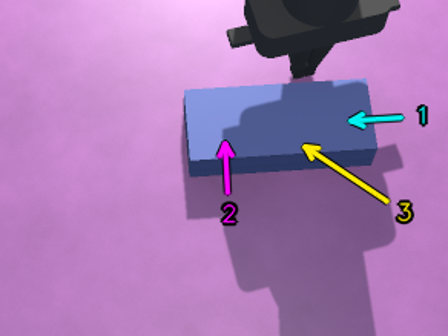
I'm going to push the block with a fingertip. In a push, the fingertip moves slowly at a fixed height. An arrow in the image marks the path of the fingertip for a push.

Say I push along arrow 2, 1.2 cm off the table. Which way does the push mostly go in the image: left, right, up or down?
up

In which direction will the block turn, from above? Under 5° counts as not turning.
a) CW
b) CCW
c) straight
a
